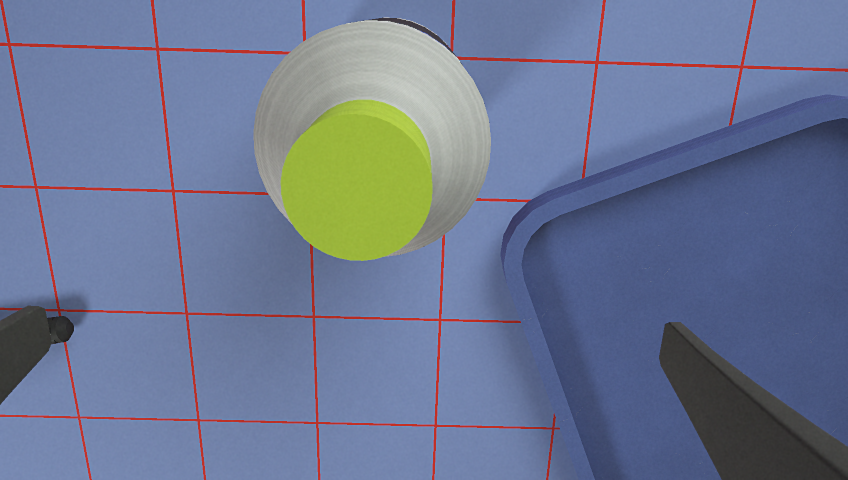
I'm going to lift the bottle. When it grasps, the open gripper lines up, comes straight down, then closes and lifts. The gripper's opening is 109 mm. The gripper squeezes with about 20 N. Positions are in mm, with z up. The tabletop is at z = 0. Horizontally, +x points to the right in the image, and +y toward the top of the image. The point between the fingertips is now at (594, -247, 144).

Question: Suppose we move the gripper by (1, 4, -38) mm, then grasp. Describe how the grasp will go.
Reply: It slips out as the fingers close.

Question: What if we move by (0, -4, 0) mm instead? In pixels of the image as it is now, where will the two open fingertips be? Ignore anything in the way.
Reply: (53, 348) and (657, 362)

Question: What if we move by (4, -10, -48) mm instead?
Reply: (175, 272) and (604, 283)
